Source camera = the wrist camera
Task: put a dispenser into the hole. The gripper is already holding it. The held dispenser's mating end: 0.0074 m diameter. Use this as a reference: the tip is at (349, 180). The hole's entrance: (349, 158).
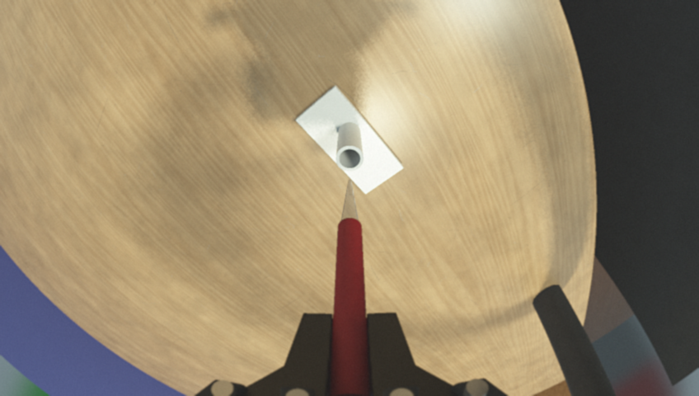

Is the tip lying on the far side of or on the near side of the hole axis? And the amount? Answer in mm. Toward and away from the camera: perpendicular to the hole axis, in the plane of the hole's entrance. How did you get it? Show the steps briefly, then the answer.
Tip at (349, 180), hole at (349, 158)
Gap along the axis ≈ 20.8 mm
Pushed straight in, it lands at (349, 161)
Its miss has a component of 2.8 px to the far side
Scale that way ≈ 1.67 px/mm
Offset = 2.8 / 1.67 = 1.7 mm
=> 1.7 mm to the far side
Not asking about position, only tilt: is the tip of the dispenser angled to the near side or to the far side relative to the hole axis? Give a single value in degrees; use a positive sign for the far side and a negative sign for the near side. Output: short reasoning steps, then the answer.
Tip at (349, 180)
50 mm back along its center line: (349, 254)
If it were straight, that would be at (350, 254)
The difference has a component of 0.0 px to the near side
At about 2.12 px/mm, that's 0.0 / 2.12 = 0.0 mm
Its tail end leans asin(0.0 / 50) = 0° that way
=> 0
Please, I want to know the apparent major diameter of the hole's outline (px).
22
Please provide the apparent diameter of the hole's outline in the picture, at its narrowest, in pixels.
19
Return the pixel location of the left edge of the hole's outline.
(339, 158)
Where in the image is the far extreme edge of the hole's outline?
(349, 168)
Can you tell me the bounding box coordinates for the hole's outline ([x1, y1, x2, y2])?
[339, 149, 360, 168]
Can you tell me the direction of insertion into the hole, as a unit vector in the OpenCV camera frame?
[0.00, -0.54, 0.84]
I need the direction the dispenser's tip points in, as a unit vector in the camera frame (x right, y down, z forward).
[0.00, -0.54, 0.84]
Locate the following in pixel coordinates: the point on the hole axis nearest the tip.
(349, 177)
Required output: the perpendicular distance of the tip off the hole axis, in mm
1.7
